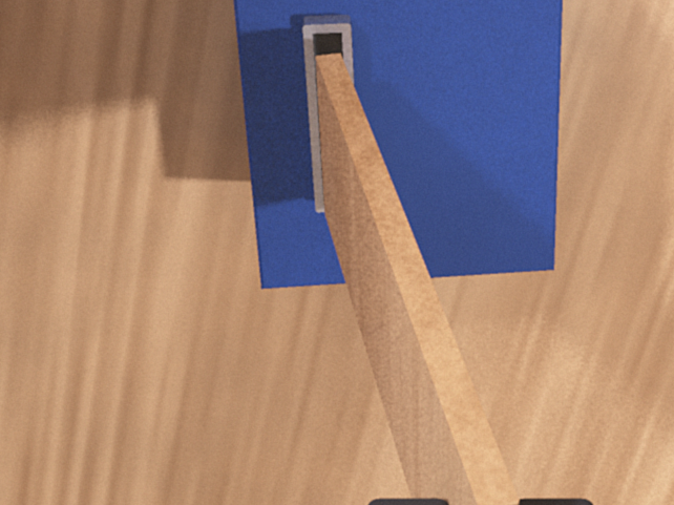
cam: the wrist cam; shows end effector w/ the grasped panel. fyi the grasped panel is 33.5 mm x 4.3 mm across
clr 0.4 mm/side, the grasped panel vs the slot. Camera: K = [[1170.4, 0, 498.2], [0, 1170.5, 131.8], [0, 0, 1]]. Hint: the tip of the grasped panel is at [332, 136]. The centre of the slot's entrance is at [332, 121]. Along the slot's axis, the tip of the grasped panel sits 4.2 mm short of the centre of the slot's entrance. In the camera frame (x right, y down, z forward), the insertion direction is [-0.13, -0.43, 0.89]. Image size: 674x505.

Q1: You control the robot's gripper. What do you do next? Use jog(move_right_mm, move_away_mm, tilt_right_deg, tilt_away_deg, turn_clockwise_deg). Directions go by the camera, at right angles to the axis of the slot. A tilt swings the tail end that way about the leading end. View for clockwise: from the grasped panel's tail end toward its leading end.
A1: jog(0.1, -1.0, -10, -7, 0)
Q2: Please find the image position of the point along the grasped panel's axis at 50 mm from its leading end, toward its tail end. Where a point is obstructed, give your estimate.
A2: [394, 316]
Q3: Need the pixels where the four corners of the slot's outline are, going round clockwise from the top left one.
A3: [312, 33], [341, 32], [351, 203], [323, 204]
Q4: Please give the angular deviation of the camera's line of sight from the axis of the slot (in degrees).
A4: 24.8°
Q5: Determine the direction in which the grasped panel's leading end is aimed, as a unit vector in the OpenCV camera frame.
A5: [-0.29, -0.52, 0.80]
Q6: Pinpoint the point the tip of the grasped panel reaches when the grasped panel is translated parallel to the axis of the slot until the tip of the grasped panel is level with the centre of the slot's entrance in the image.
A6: [332, 126]
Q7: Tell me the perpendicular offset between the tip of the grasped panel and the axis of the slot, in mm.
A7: 1.0 mm
